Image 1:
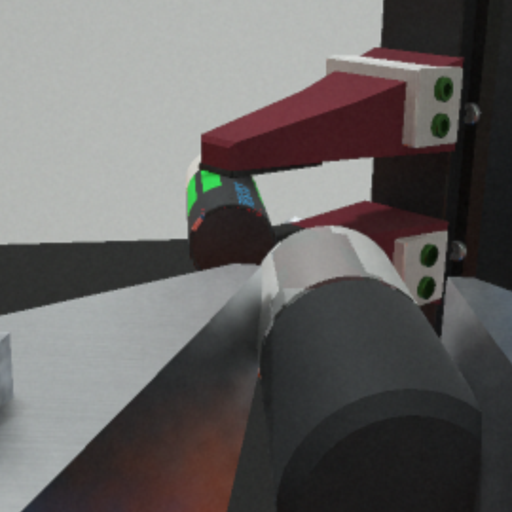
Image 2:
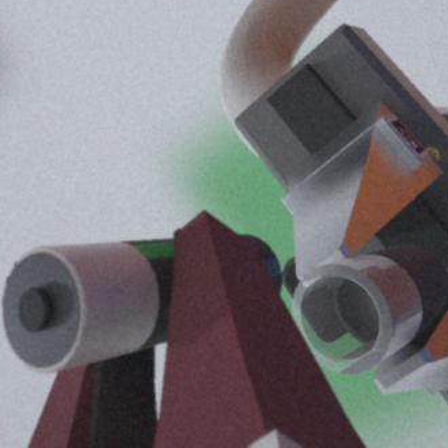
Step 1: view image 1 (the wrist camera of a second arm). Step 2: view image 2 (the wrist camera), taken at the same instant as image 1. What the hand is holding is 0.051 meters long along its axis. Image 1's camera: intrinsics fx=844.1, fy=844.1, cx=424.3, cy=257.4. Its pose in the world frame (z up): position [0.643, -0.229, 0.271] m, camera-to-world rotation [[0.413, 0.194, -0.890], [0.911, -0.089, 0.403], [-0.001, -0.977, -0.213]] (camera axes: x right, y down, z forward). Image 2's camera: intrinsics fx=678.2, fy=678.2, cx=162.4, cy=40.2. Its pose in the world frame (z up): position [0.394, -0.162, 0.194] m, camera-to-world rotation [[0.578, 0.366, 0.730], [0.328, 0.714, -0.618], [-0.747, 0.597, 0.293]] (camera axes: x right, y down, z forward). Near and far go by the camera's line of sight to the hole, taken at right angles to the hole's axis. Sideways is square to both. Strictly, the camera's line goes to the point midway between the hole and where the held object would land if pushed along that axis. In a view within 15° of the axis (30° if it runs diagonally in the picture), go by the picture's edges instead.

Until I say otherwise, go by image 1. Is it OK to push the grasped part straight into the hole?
No. Tilt the grasped part's rear end 2° right, pivoting on its tip. Move the grasped part 12.1 mm right and 2.4 mm farther from the camera. Then slide it straight in.

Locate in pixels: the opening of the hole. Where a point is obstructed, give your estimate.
(326, 296)

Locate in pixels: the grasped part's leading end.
(233, 245)

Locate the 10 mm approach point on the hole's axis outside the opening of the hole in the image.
(318, 273)

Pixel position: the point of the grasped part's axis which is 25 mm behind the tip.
(225, 208)

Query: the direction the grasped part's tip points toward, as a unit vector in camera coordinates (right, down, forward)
[0.27, 0.30, -0.92]

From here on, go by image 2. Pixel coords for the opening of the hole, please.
(339, 318)

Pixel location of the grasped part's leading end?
(246, 275)

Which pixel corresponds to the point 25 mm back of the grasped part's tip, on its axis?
(163, 289)

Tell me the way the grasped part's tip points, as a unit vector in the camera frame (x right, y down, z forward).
[0.59, 0.19, 0.78]

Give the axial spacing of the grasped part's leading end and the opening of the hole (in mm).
25.6

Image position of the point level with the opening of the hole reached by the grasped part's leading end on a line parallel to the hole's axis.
(304, 261)

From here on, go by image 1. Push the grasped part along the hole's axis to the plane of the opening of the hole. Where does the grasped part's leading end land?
(236, 298)

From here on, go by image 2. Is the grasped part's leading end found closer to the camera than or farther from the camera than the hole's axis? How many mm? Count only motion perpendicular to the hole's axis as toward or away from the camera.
2.7 mm farther

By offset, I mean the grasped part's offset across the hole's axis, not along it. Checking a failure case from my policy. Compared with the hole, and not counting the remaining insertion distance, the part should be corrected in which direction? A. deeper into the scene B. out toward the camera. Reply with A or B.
B
